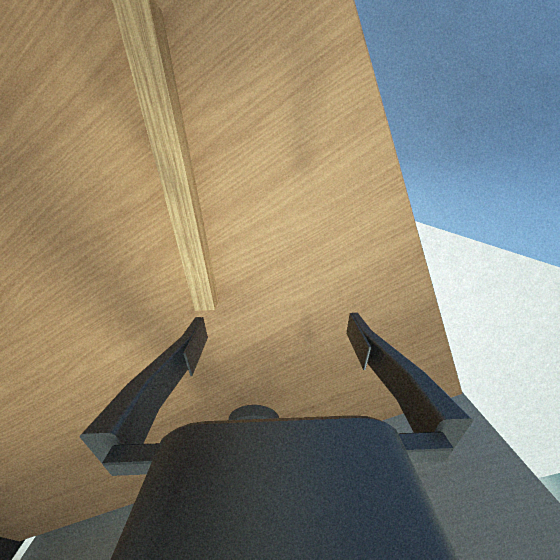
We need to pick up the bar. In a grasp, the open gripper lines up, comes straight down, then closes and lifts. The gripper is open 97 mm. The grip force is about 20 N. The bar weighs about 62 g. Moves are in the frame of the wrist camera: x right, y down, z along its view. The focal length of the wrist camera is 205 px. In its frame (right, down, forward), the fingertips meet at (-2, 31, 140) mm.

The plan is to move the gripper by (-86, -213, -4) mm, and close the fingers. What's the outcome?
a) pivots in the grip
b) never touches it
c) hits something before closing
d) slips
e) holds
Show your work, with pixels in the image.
Open fingertips: (73, 6) and (221, 5)
Their height above the table: 6 mm
Way in: clear.
The fingers overlap it by 14 mm from their tips.
Width at the pads: 21 mm
Once gripped, the pads press on it head-on.
Weight: about 62 g
Center of mass: (182, 197), 115 mm horizontally from the middle of where it's gripped
The pads can hold that.
Answer: e

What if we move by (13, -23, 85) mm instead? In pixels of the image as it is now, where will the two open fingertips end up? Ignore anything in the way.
(246, 288) and (334, 286)

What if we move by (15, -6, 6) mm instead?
(229, 317) and (365, 313)

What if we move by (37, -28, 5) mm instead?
(260, 285) and (396, 282)

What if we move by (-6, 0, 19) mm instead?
(206, 321) and (331, 318)
